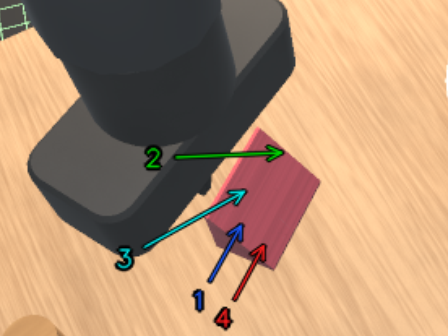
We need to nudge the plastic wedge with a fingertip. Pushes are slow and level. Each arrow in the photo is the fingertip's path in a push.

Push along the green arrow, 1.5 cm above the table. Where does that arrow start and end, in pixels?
From (175, 157) to (281, 152)

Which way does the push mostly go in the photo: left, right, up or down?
right

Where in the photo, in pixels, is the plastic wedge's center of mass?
(258, 200)

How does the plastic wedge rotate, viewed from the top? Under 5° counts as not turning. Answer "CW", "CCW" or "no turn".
CW
